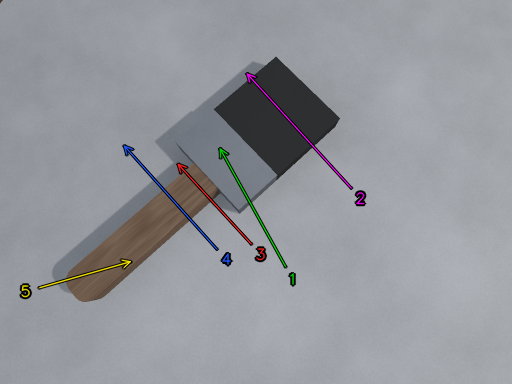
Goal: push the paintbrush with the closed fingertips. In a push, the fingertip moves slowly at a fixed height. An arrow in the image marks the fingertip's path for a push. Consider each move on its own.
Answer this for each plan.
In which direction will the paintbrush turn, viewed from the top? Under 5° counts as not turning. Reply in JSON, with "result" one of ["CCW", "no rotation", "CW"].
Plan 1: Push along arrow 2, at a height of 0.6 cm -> {"result": "CCW"}
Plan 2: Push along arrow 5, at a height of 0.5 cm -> {"result": "CCW"}
